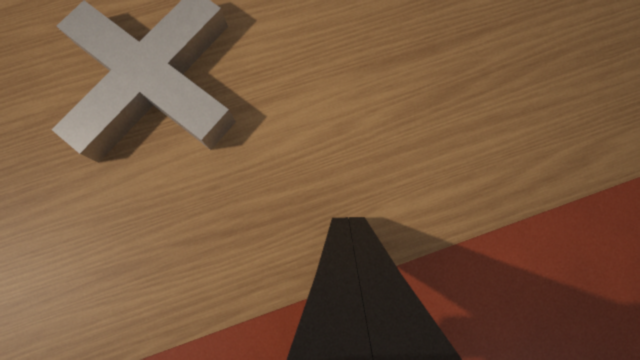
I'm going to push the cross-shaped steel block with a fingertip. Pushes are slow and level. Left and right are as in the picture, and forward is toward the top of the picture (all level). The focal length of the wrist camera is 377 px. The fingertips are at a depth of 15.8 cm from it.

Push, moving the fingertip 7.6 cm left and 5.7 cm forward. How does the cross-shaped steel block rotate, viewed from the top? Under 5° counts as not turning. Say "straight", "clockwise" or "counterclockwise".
straight

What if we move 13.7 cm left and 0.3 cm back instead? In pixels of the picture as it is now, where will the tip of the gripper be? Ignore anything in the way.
(21, 232)

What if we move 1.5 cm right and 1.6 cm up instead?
(390, 219)
